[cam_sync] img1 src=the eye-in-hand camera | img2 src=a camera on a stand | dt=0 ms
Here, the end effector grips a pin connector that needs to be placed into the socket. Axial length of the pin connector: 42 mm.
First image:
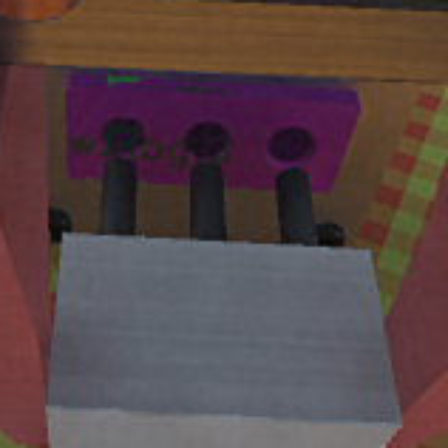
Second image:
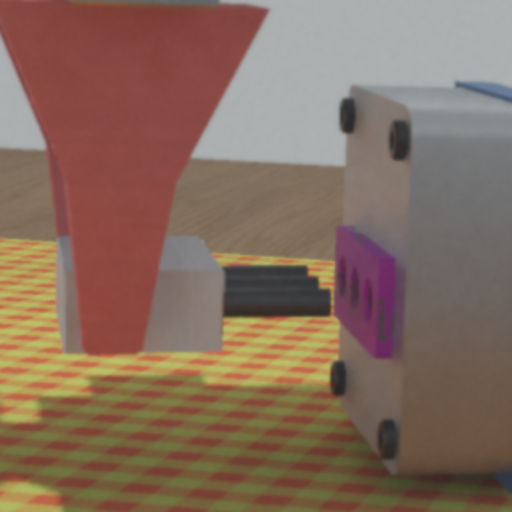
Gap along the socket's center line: 6.2 mm
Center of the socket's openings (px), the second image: (354, 288)
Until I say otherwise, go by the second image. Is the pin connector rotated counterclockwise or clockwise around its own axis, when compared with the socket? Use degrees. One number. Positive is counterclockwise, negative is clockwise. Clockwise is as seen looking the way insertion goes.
0
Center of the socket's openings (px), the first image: (206, 143)
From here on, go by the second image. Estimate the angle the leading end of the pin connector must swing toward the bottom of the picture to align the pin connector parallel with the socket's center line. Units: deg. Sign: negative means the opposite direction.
1
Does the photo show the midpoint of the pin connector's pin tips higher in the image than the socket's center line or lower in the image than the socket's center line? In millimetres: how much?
0.2 mm lower
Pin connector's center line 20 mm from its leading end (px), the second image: (197, 291)
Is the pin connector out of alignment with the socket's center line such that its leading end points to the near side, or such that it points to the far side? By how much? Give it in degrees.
0°
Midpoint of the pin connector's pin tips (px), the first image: (206, 175)
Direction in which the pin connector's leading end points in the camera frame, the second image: [0.97, 0.00, 0.26]
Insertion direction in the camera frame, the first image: [0.03, -0.85, 0.53]
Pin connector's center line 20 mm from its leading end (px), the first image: (210, 287)
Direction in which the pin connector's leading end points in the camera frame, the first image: [0.03, -0.85, 0.52]
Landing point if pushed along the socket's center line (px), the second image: (354, 290)
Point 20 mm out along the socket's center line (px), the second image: (235, 288)
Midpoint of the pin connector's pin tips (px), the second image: (317, 290)
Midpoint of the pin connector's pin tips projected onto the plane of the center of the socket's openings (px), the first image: (205, 145)
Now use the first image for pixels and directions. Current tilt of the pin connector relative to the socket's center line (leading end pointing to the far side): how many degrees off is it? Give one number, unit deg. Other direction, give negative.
-1
